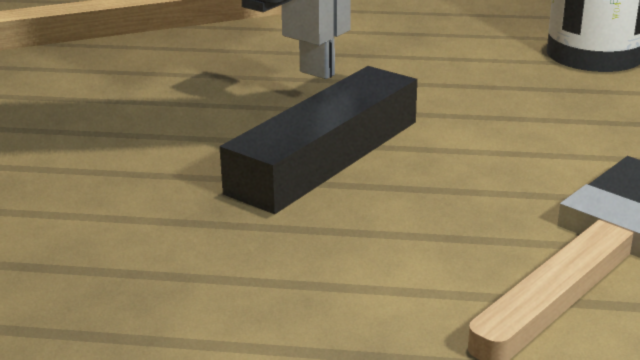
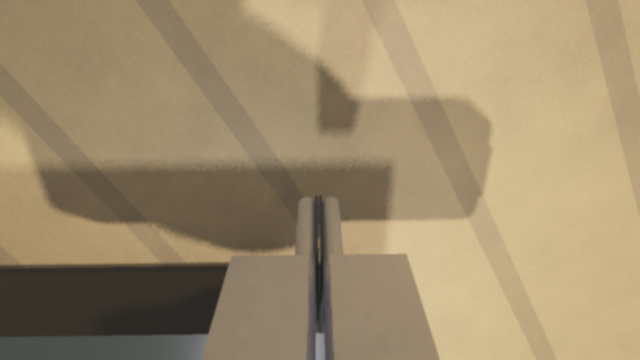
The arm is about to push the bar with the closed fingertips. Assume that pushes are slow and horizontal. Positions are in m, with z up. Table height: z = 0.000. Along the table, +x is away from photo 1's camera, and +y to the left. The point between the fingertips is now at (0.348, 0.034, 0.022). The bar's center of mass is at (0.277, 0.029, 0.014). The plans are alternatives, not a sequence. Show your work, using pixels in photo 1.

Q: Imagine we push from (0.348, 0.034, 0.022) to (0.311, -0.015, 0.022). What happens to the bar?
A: Center of mass: (325, 133)
Path: (317, 73) to (398, 96)
Looking along the push, its line passes 0.054 m left of the center of mass.
Pushing on the left turns it clockwise.
Answer: It slides, and turns clockwise by about 30° (seen from above).

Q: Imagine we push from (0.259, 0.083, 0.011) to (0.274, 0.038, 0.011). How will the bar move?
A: Center of mass: (325, 133)
Path: (227, 154) to (310, 141)
The line of the push goes through the center of mass.
The fingertip meets that side 56° from head-on, so it slides along it, and the force ends up right of the center of mass.
That turns it counterclockwise.
Answer: It slides, and turns counterclockwise by about 15° (seen from above).

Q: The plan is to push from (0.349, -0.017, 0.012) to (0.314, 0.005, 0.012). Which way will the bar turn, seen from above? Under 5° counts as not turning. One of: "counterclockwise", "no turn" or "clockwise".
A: Center of mass: (325, 133)
Path: (397, 85) to (364, 108)
The line of the push goes through the center of mass.
That leaves almost no lever to turn it.
Answer: no turn

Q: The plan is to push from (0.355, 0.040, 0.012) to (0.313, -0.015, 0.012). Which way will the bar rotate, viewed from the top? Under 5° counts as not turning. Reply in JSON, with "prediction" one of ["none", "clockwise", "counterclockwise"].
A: Center of mass: (325, 133)
Path: (308, 82) to (399, 109)
Looking along the push, its line passes 0.056 m left of the center of mass.
Pushing on the left turns it clockwise.
Answer: {"prediction": "clockwise"}

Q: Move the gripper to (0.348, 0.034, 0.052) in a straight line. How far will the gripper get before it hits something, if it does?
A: Path of the gripper's tip: (317, 73) to (316, 27)
Height above the table: 0.022 m to 0.052 m
Nothing is in the way.
Answer: All the way
